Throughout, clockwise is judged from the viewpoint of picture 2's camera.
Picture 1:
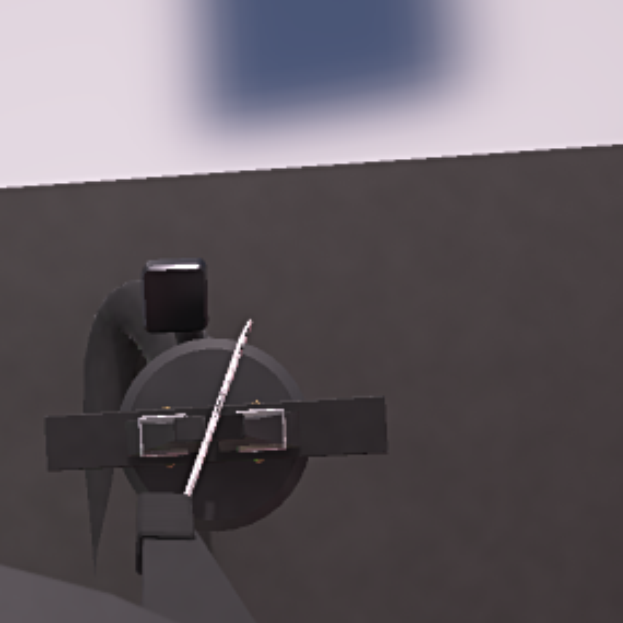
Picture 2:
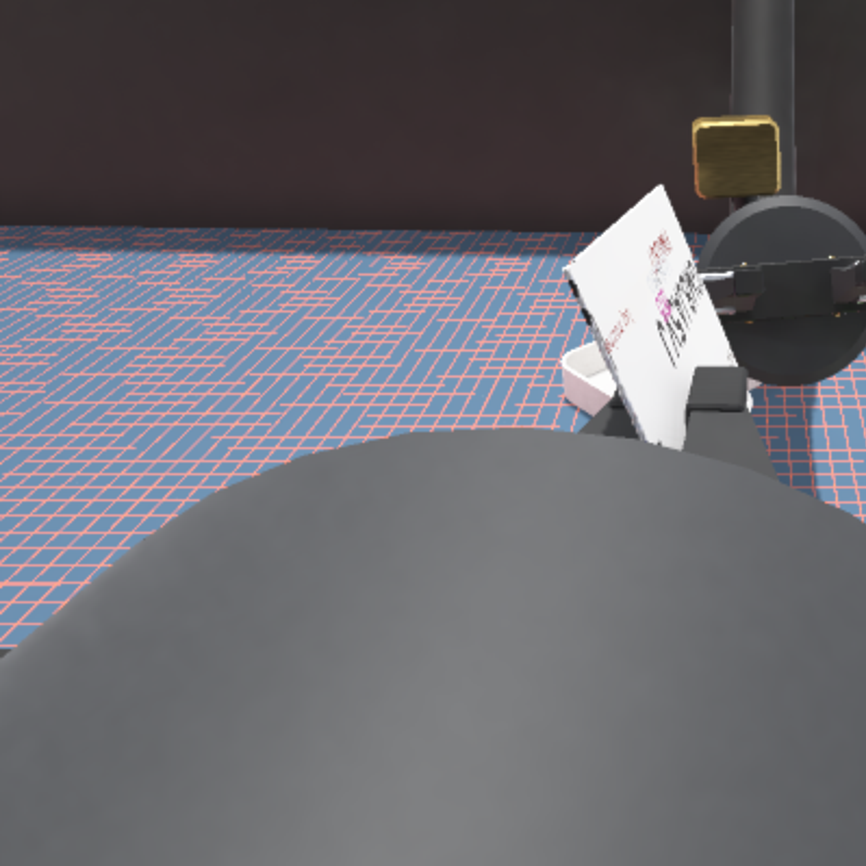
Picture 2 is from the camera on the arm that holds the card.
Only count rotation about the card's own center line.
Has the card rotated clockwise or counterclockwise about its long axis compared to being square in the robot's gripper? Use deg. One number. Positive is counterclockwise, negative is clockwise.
23

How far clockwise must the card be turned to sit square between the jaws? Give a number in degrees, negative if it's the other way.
23
